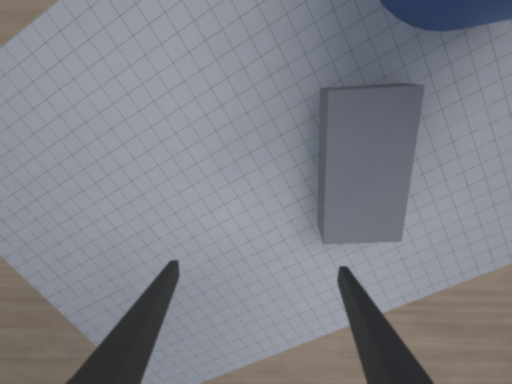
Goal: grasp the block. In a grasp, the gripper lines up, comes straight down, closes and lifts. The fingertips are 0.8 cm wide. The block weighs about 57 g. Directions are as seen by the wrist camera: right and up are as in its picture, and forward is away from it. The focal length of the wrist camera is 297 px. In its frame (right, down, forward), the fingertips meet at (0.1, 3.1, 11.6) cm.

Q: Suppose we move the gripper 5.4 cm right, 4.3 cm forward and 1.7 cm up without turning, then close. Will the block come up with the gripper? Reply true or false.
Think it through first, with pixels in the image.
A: Open fingertips: (300, 214) and (417, 218)
Their height above the table: 1.3 cm
Way in: clear.
The fingers overlap it by 0.8 cm from their tips.
Width at the pads: 4.0 cm
Once gripped, the pads press on it about 5° from head-on.
Weight: about 57 g
Center of mass: (362, 167), 2.7 cm horizontally from the middle of where it's gripped
The pads can hold that.
Answer: true

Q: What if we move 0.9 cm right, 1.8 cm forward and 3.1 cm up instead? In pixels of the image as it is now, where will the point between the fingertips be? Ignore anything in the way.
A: (278, 190)

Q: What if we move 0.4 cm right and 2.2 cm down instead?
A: (268, 326)

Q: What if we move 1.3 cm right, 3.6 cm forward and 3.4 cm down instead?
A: (282, 318)
